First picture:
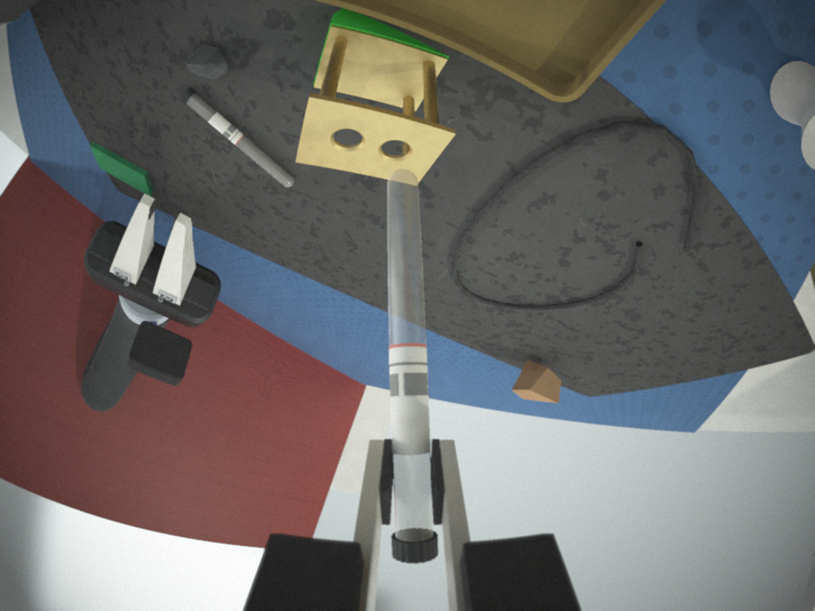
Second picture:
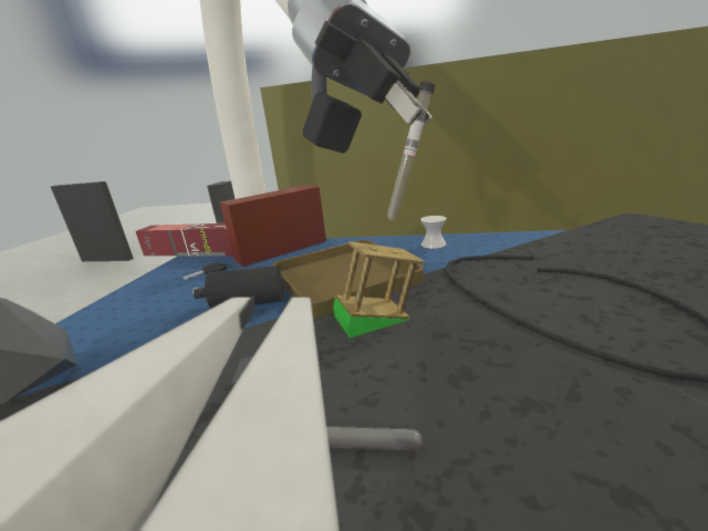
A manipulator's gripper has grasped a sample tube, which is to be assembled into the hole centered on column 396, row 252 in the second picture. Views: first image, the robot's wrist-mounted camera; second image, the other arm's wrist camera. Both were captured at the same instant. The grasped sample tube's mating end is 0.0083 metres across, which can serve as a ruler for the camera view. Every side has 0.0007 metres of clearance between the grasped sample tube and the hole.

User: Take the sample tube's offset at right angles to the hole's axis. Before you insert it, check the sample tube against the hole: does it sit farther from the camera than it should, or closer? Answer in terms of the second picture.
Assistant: Farther

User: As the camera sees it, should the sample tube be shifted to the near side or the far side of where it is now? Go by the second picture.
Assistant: the near side

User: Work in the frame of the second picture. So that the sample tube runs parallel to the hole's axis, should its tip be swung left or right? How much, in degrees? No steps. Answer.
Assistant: 1° right

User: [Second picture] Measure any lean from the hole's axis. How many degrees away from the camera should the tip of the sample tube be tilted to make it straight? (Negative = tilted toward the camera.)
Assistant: 2°

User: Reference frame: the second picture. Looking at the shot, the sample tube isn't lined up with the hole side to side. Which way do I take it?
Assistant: Right

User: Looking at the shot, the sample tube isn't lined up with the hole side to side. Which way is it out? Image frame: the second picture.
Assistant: Left
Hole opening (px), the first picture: [395, 151]
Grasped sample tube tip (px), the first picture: [402, 172]
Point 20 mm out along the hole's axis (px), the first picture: [393, 199]
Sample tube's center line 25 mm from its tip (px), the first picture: [404, 253]
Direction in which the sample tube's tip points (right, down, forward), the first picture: [-0.03, -0.96, 0.28]
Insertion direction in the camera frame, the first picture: [0.00, -0.96, 0.27]
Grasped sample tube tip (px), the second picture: [391, 221]
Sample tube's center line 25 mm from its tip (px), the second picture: [400, 187]
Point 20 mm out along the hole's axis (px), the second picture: [403, 225]
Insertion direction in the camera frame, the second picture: [-0.22, 0.94, 0.25]
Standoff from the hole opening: 20 mm
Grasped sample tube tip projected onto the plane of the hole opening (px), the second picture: [384, 246]
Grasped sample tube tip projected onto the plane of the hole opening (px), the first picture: [403, 122]

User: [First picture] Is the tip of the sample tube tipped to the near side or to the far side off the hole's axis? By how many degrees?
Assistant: 0°
